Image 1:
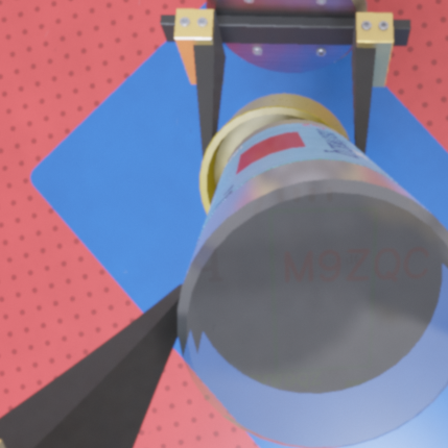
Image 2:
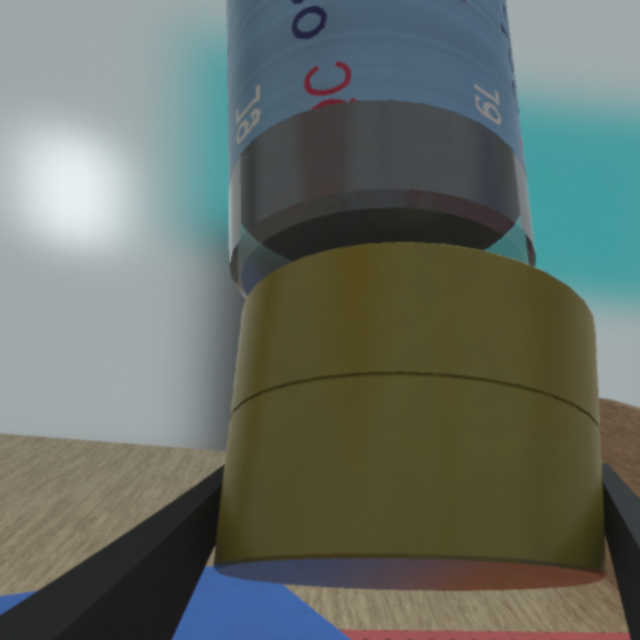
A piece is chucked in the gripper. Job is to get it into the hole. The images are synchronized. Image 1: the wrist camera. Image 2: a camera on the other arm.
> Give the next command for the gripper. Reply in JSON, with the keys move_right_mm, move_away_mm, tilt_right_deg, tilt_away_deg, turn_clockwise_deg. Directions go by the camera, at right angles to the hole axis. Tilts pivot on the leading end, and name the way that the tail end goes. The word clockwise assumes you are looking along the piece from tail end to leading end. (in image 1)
{"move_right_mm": -6.7, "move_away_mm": 1.7, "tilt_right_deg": -5, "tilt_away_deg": 4, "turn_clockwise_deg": 0}
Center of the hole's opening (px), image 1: [280, 189]
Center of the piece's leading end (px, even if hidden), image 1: [296, 196]
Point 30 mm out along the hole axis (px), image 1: [275, 212]
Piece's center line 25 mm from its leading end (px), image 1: [300, 212]
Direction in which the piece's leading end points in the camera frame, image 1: [-0.13, -0.39, 0.91]
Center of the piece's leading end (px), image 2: [388, 288]
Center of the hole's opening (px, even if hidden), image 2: [421, 339]
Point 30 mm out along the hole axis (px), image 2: [425, 206]
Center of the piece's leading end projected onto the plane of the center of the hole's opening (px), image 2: [385, 338]
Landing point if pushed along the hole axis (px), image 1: [297, 189]
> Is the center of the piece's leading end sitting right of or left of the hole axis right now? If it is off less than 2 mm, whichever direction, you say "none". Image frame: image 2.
Left
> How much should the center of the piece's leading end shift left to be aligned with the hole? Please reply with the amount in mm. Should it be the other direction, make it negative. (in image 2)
-6.9
